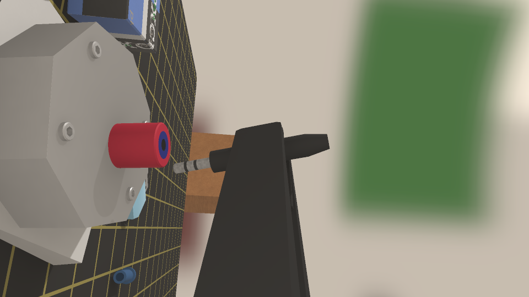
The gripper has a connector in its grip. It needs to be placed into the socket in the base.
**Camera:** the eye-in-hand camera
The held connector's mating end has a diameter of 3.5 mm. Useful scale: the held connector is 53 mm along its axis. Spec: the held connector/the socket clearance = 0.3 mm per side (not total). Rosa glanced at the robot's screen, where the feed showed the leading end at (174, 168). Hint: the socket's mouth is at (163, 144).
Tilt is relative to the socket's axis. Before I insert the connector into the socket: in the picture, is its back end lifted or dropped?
Lifted
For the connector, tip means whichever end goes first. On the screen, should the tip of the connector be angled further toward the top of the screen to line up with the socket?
Yes
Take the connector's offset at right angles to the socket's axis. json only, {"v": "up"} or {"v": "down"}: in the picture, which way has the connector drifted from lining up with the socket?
{"v": "down"}
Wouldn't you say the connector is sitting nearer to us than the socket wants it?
No
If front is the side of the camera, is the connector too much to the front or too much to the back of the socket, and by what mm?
Too much to the back, 4.7 mm.
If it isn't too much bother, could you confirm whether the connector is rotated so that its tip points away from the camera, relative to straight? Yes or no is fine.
Yes
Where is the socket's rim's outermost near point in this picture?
(161, 144)
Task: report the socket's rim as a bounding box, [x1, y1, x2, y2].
[161, 138, 165, 151]
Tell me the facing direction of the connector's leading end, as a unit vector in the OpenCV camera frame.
[-0.97, 0.17, 0.16]
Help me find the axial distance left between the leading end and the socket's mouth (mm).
2.0
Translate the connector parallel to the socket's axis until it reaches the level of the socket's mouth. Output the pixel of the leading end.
(168, 168)
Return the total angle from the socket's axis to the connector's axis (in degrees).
11
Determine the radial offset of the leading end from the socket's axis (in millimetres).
9.4
